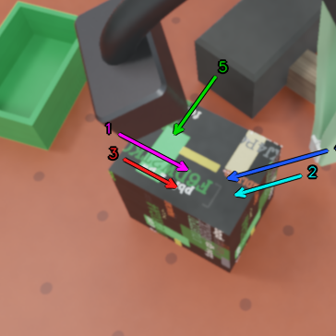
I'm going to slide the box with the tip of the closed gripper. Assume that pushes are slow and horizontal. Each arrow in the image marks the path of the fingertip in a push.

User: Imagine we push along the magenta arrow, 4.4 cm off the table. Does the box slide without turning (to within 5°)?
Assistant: Yes.

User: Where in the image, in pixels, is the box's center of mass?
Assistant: (199, 184)

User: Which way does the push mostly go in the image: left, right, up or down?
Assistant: right

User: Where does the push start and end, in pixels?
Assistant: From (119, 134) to (186, 169)
